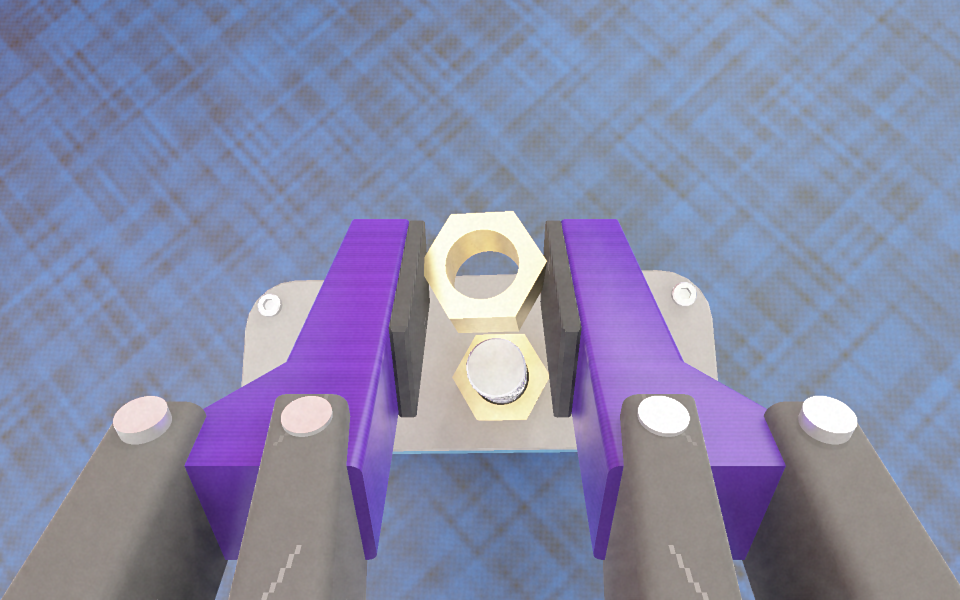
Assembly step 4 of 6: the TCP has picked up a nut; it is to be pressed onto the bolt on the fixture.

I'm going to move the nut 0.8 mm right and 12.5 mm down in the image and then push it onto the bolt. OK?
Not yet. Tilt the nut's back end 2.6 degrees right and 5.7 degrees down in the image, pivoting on its leading end. Then make that move, and slide it straight on.
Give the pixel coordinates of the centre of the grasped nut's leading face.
(488, 282)
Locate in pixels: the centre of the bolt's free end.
(495, 367)
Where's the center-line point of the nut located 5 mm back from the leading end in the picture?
(484, 272)
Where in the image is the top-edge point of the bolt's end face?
(495, 337)
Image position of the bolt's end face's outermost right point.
(525, 366)
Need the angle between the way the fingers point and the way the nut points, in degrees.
54.5
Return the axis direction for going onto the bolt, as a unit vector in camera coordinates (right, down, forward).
[0.07, 0.21, 0.98]
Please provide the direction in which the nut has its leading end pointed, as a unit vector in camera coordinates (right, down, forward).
[0.11, 0.31, 0.95]
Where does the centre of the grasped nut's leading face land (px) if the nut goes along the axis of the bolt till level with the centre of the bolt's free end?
(490, 291)
